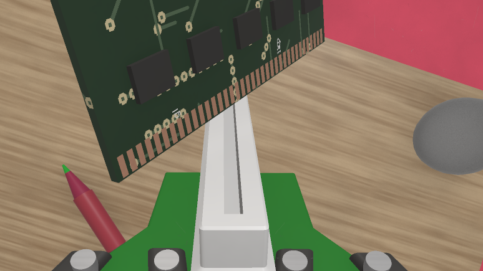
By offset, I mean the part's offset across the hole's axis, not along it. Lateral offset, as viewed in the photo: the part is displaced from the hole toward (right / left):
Right

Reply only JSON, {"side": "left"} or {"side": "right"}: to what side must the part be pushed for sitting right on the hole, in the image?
{"side": "left"}

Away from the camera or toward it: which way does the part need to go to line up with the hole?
away

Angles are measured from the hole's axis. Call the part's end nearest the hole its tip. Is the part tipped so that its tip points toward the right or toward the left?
Its tip points toward the right.

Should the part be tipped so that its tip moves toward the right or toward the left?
Its tip should move toward the left.

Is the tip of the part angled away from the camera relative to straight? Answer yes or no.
yes

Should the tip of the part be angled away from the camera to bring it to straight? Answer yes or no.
no

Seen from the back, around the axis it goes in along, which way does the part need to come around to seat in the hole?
Counterclockwise
